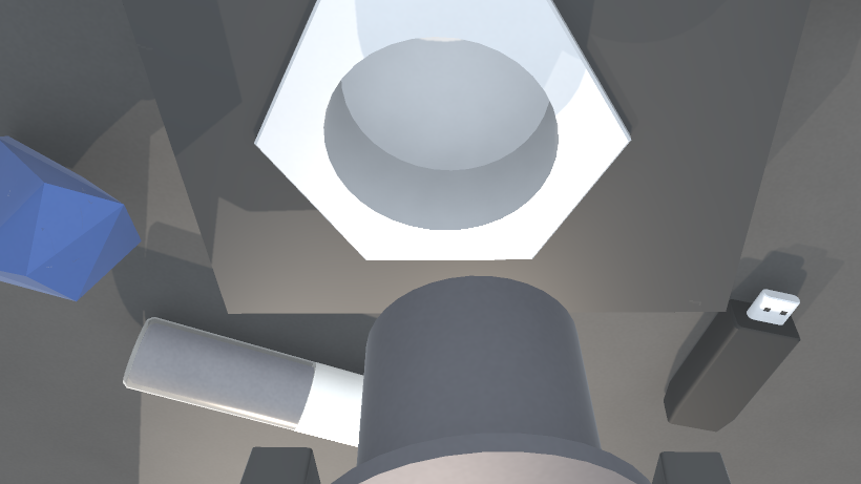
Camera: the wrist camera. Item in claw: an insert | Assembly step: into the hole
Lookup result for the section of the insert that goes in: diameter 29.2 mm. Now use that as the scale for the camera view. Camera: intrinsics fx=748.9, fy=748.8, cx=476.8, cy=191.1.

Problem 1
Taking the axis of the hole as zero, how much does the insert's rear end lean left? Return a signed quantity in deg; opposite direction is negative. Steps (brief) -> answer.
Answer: Leading end at (472,351)
10 mm back along its center line: (476,413)
If it were straight, that would be at (471,413)
The difference has a component of 5.3 px right
At about 7.85 px/mm, that's 5.3 / 7.85 = 0.7 mm
Its rear end leans asin(0.7 / 10) = 4° that way, so its leading end points left
Answer: -4
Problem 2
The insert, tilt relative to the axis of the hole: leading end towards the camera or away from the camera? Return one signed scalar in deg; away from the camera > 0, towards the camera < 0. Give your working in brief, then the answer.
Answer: Leading end at (472,351)
10 mm back along its center line: (476,413)
If it were straight, that would be at (471,413)
The difference has a component of 0.5 px towards the camera
At about 4.67 px/mm, that's 0.5 / 4.67 = 0.1 mm
Its rear end leans asin(0.1 / 10) = 1° that way, so its leading end points away from the camera
Answer: 1
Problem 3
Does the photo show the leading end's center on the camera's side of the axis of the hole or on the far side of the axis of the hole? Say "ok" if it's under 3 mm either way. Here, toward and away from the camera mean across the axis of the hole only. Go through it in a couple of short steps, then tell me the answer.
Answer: Leading end at (472,351), hole at (441,143)
Gap along the axis ≈ 21.7 mm
Pushed straight in, it lands at (475,243)
Its miss has a component of 98.6 px away from the camera
Scale that way ≈ 5.09 px/mm
Offset = 98.6 / 5.09 = 19.4 mm
Answer: Far side
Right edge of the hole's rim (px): (557,149)
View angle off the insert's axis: 50°
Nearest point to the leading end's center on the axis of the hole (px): (431,246)
